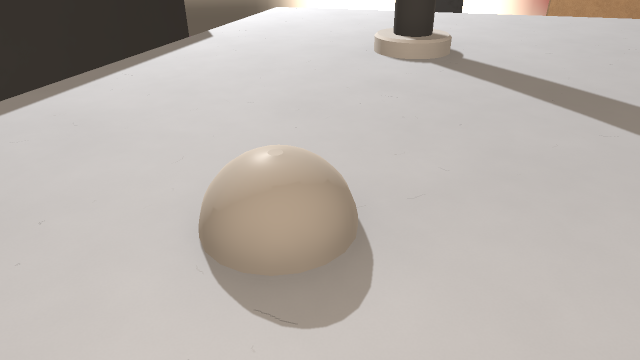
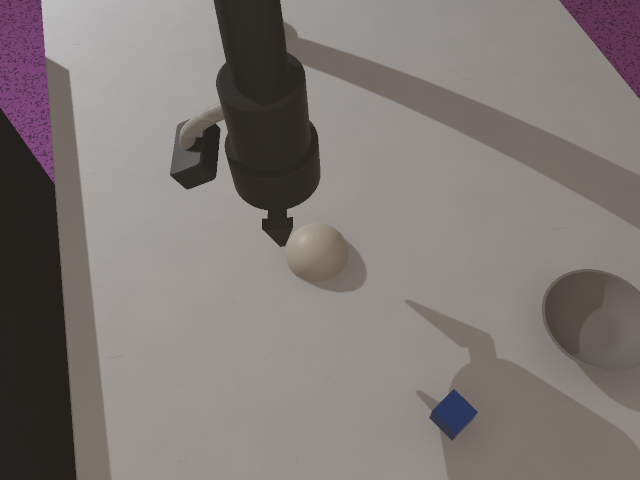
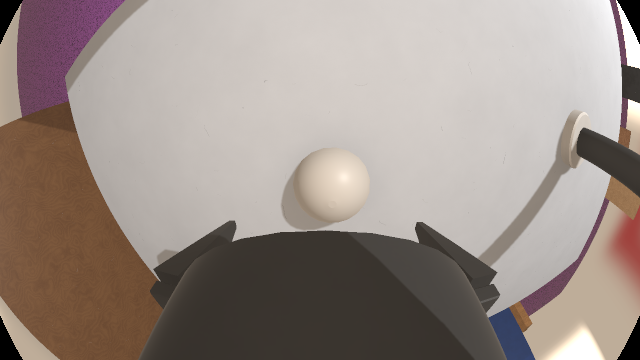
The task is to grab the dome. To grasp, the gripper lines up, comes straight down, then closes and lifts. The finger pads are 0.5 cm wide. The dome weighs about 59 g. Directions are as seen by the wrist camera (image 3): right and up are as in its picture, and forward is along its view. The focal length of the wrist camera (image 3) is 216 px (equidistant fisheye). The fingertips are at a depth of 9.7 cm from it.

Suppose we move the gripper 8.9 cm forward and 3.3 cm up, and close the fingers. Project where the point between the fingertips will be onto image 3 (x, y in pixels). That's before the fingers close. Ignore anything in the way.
(323, 166)

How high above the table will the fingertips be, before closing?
1.0 cm

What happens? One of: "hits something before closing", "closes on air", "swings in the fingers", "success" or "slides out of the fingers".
slides out of the fingers

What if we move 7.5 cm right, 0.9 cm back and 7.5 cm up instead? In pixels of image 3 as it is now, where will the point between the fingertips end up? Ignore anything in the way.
(465, 79)

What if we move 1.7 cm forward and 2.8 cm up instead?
(325, 167)

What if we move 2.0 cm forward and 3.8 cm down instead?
(324, 281)

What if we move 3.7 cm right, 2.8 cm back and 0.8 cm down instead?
(428, 261)
